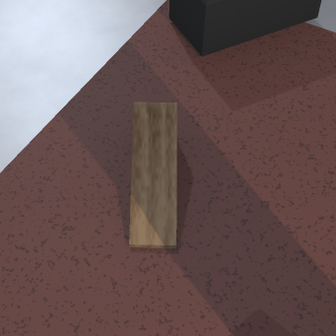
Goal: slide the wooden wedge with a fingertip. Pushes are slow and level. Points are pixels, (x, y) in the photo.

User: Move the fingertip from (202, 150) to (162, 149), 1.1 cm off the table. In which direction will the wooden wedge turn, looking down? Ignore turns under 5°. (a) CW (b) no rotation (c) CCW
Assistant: c
